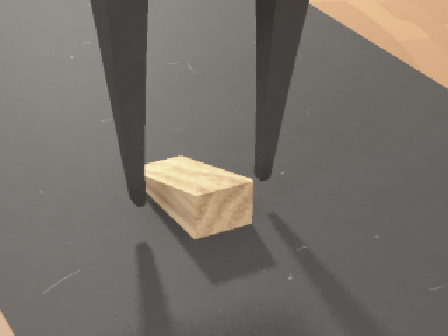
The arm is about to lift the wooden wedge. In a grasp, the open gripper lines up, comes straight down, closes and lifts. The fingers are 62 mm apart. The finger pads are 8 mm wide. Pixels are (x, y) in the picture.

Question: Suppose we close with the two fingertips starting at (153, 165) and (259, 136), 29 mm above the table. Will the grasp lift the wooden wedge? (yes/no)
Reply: no
